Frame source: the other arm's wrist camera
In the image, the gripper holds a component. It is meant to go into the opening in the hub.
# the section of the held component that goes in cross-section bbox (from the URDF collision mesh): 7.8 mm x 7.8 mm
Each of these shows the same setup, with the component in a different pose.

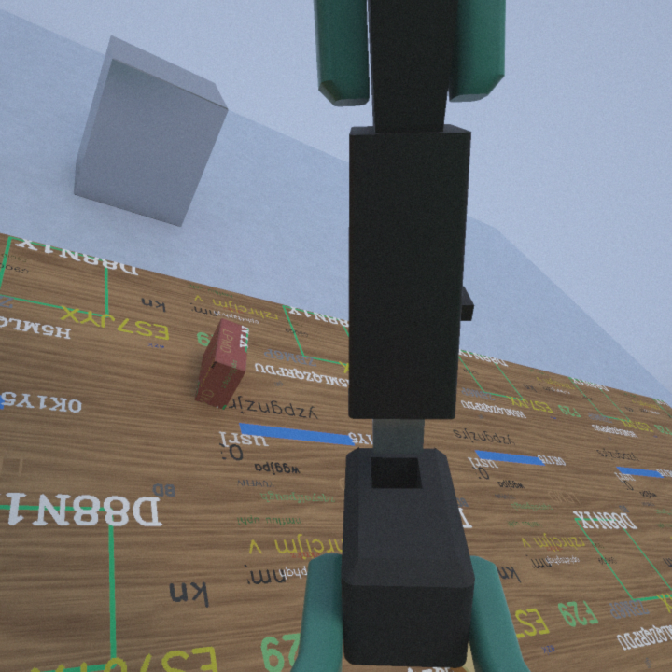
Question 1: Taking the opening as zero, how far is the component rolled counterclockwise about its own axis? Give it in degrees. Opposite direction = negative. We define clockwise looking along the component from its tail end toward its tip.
0.0
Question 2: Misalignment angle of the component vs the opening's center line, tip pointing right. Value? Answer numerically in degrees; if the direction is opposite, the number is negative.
-0.3
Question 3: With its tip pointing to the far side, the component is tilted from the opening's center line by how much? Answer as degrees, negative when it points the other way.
0.0
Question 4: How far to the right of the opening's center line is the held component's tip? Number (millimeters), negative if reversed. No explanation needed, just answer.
0.0
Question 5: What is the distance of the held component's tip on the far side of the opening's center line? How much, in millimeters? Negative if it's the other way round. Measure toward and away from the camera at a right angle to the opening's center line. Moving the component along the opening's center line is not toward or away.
0.1
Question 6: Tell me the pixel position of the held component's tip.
(396, 439)
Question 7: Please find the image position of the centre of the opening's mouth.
(395, 472)
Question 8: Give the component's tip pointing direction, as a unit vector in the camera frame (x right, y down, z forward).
[0.03, 0.91, 0.41]

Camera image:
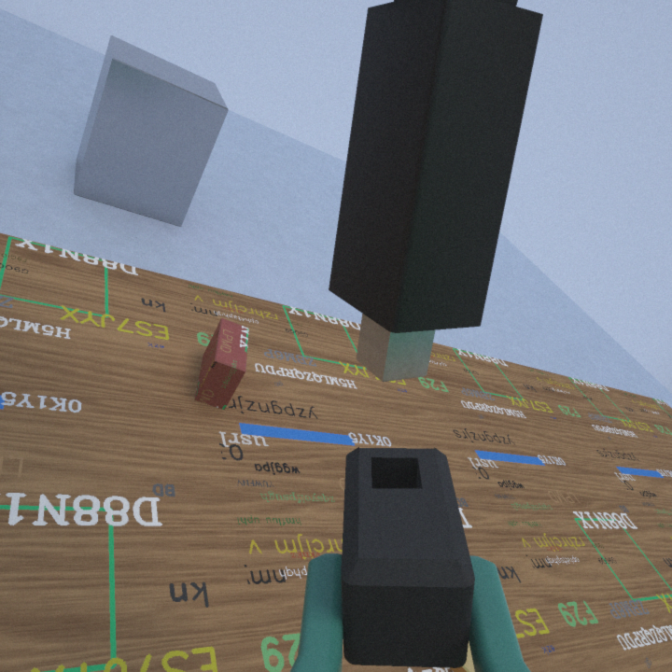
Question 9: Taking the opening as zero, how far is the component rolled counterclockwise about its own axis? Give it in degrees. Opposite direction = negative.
29.6
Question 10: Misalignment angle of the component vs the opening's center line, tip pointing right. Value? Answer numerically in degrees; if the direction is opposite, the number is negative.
-8.0
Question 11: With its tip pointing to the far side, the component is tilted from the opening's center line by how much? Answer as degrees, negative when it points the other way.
-3.8
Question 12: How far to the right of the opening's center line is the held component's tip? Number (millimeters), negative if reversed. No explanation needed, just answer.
-1.1
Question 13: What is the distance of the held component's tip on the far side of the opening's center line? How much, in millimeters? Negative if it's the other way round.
-0.8
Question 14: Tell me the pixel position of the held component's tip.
(390, 368)
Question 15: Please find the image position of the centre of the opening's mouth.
(395, 472)
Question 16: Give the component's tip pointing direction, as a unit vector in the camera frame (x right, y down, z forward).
[-0.11, 0.93, 0.36]

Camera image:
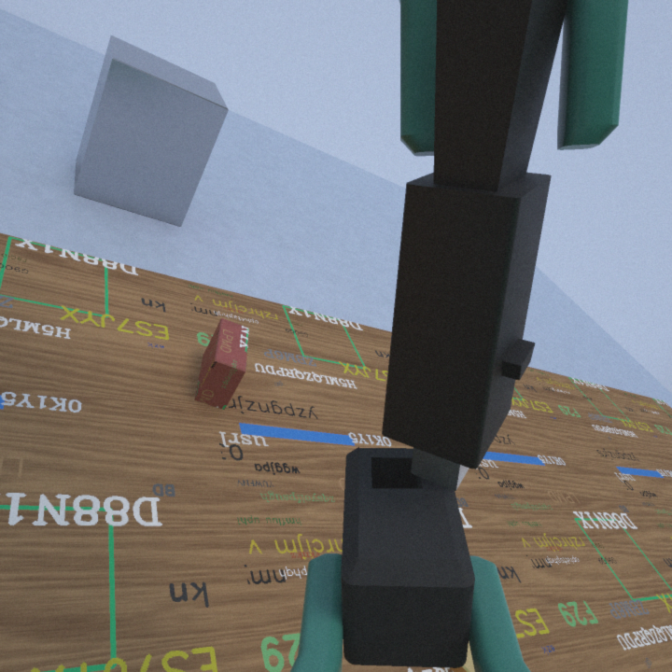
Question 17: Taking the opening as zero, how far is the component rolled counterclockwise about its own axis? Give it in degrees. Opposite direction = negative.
-28.6
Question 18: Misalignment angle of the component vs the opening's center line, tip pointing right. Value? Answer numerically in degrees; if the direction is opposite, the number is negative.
-3.2
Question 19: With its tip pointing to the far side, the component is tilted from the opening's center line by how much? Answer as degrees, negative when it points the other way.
2.2
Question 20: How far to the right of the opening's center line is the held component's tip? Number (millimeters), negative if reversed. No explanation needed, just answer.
7.6
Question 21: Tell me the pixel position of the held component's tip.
(441, 469)
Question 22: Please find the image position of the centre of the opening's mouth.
(395, 472)
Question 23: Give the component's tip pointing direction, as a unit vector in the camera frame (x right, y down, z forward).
[-0.01, 0.89, 0.45]

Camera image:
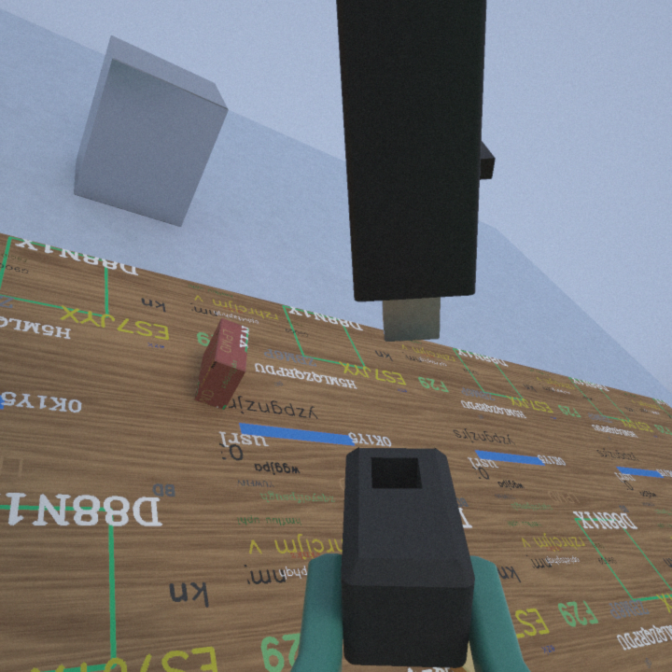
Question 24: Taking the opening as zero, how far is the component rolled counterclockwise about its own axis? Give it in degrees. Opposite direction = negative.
0.0
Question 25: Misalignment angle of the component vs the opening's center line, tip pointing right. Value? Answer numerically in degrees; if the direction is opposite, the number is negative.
2.2
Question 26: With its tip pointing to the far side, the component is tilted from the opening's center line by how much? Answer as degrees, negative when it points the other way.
9.4
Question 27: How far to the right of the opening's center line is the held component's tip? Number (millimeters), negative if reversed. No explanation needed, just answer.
1.6
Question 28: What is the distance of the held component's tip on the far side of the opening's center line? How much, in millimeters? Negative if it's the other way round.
0.3
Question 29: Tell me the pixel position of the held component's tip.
(409, 326)
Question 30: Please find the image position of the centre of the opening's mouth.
(395, 472)
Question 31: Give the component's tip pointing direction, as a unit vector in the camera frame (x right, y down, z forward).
[0.09, 0.83, 0.54]

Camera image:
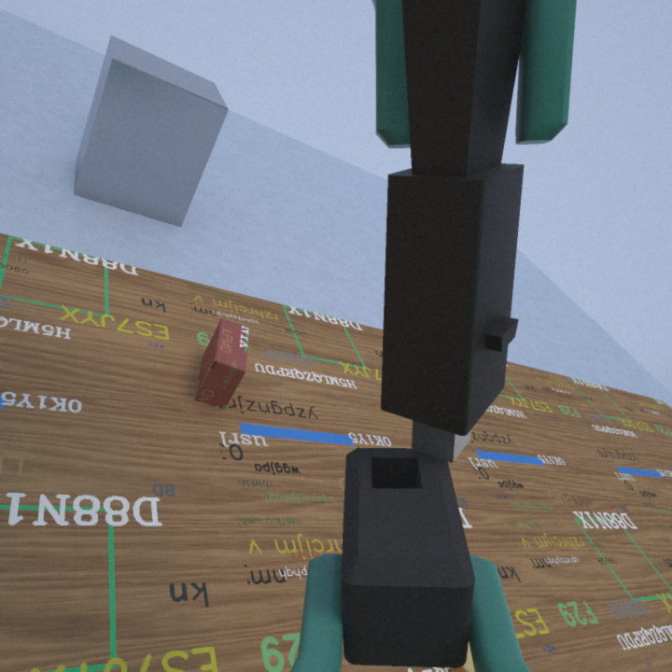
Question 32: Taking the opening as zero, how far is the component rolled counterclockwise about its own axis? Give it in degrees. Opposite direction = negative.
-31.9
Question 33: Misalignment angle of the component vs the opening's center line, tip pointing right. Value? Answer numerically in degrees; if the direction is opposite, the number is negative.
0.0
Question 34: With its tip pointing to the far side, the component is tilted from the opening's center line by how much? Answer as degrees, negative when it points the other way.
0.0
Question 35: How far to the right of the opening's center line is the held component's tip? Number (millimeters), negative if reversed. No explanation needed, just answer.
7.6
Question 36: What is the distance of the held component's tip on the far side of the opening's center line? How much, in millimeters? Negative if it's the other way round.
8.1
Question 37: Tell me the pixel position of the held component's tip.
(441, 445)
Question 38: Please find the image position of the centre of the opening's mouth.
(395, 472)
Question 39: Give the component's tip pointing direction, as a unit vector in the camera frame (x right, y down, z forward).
[0.03, 0.91, 0.41]

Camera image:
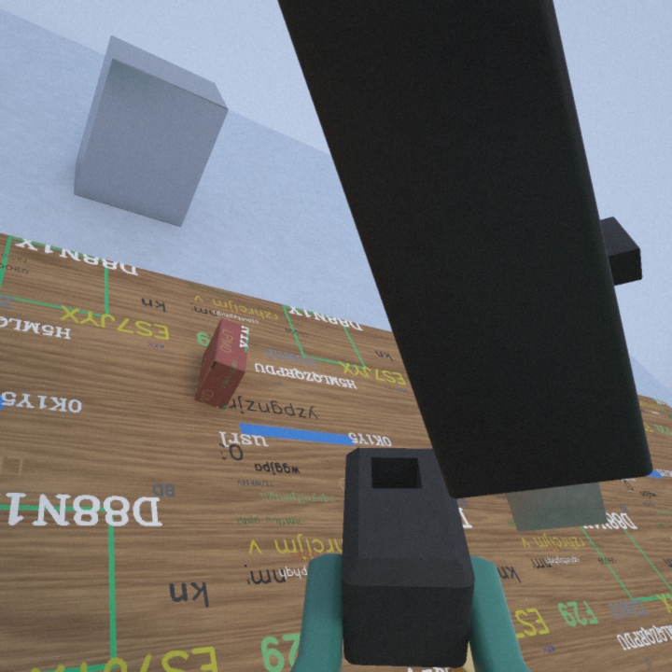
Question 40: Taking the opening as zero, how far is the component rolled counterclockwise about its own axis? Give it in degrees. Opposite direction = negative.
-10.9
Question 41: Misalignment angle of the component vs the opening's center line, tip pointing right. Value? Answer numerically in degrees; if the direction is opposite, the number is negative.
18.9
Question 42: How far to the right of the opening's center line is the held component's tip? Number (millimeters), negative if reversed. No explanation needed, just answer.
19.5
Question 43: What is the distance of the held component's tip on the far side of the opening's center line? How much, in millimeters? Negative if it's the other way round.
-28.0
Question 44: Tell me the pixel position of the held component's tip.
(556, 498)
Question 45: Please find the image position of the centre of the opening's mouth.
(395, 472)
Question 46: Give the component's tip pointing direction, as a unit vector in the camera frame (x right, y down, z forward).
[0.36, 0.86, 0.36]

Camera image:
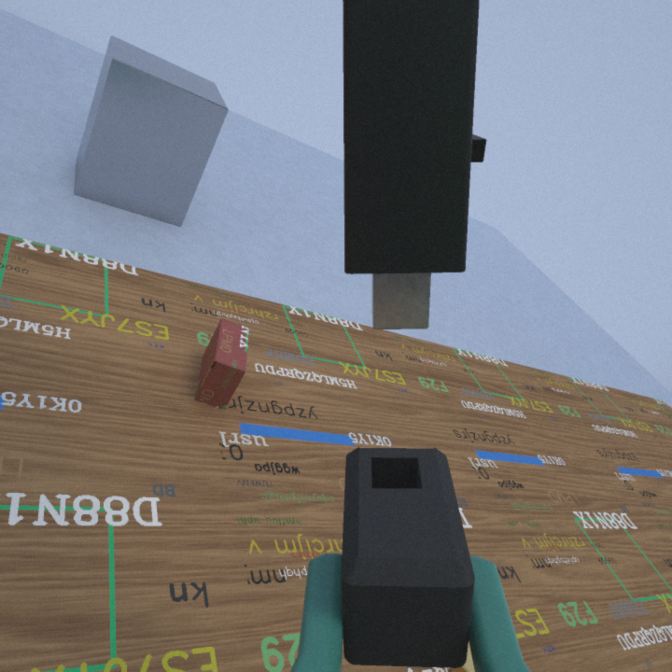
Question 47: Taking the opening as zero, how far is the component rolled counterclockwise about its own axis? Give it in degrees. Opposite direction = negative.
0.0
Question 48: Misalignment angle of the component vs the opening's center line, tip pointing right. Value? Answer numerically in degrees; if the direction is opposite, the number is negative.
0.0
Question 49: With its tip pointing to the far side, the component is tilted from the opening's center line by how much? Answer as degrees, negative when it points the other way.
0.0
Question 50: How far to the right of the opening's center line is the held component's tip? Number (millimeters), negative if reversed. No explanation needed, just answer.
0.0
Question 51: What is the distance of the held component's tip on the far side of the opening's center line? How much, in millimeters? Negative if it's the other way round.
0.0
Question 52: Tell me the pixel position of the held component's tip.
(398, 319)
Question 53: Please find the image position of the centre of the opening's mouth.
(395, 472)
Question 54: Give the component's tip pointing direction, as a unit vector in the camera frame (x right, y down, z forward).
[0.03, 0.91, 0.41]
